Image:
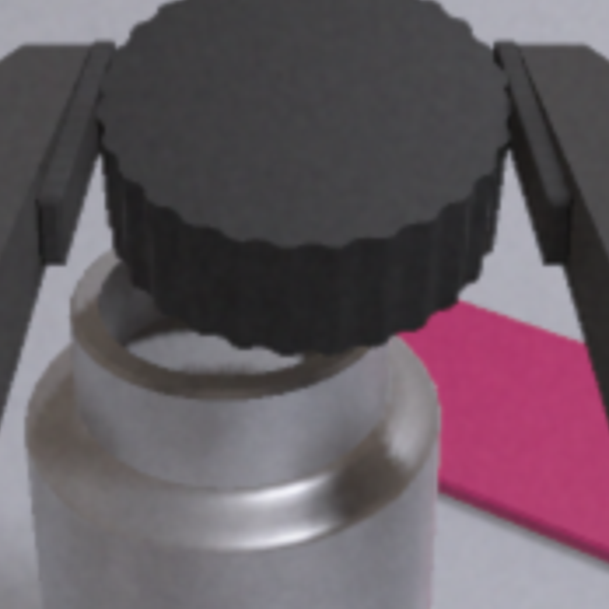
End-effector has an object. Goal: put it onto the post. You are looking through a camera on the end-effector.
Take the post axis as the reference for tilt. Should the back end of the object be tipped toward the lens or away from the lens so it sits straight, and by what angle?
Away from the lens, 14°

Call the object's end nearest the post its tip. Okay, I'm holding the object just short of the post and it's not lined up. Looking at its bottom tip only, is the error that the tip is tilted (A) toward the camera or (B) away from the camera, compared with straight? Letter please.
B

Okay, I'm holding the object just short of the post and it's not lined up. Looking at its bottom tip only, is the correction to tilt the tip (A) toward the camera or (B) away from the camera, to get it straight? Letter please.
A

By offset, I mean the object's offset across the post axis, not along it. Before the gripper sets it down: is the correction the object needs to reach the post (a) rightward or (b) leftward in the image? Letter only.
b

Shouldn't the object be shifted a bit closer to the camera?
No

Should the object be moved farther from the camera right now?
Yes
